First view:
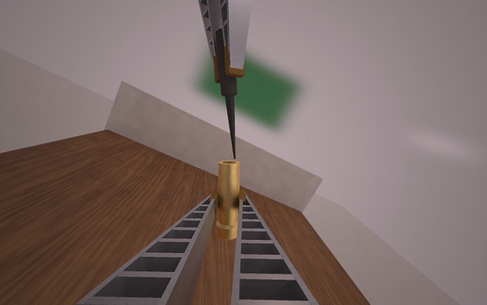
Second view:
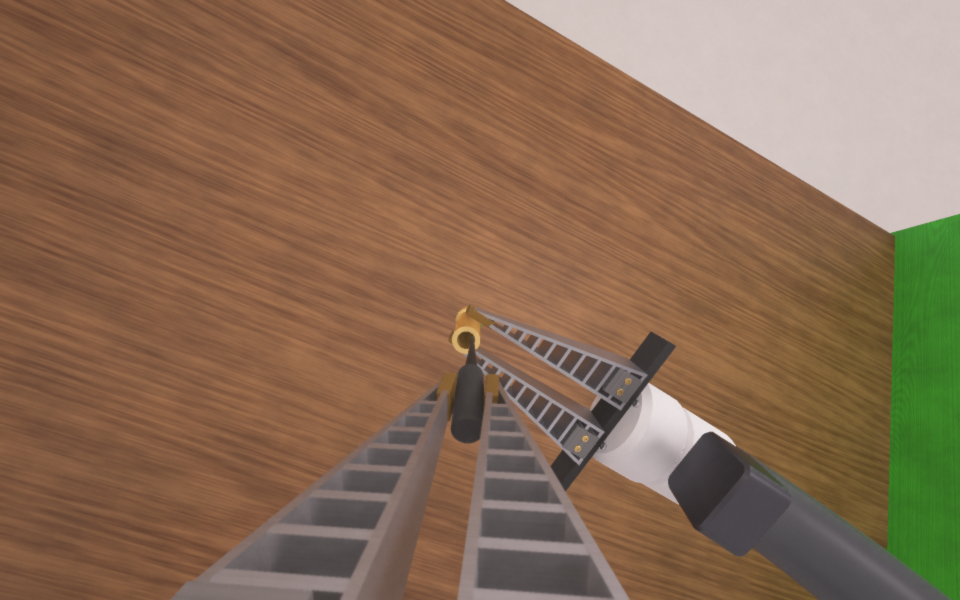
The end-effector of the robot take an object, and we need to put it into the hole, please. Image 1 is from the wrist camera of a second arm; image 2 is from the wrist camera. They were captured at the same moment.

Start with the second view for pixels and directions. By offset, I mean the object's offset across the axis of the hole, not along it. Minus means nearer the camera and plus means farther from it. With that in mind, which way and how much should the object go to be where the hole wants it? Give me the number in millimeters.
+3 mm
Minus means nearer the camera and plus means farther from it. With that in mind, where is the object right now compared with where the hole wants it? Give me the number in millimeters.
-3 mm
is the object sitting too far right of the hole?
yes
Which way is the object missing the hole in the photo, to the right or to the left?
It's missing it to the right.
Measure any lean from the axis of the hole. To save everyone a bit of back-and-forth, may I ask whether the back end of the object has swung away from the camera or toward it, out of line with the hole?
Away
